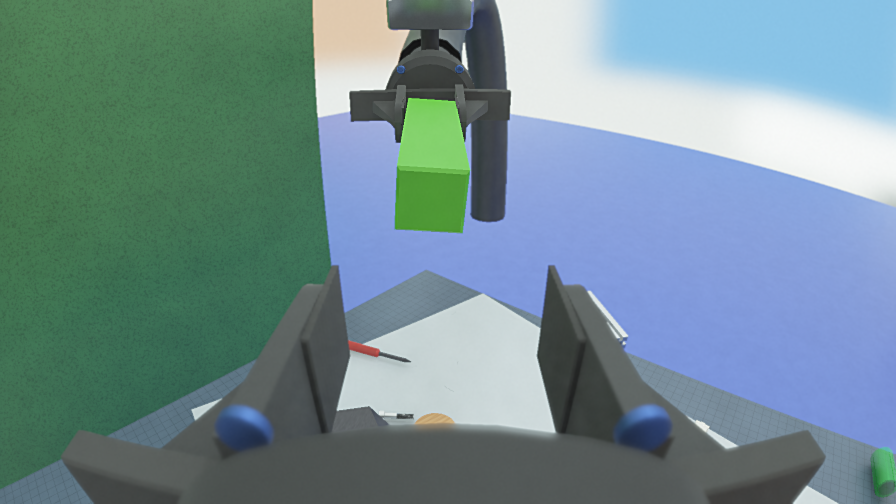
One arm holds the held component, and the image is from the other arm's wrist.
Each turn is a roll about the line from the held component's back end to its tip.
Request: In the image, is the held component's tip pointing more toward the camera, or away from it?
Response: Toward

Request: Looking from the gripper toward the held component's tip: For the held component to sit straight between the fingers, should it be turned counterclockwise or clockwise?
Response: Clockwise

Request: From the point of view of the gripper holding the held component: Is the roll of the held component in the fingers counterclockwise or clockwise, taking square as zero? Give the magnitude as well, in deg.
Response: 4° counterclockwise

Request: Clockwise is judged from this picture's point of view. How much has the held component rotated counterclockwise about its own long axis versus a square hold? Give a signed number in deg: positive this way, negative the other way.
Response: -4
